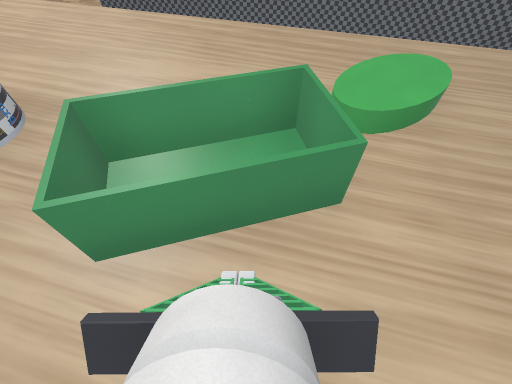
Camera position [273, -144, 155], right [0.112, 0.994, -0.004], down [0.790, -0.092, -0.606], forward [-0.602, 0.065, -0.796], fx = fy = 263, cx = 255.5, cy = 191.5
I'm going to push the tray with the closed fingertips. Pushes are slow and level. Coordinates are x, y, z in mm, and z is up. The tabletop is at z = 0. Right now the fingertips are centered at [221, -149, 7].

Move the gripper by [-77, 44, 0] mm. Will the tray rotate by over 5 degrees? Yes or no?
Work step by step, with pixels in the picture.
The push goes from [238, 278] to [289, 170].
In the picture, it goes mostly up.
The center of mass is at [211, 161]. Projected to the push's height, it's at [214, 175].
The push's line passes right of the center of mass.
Pushing up, right of the center of mass, turns it counterclockwise.
Answer: Yes
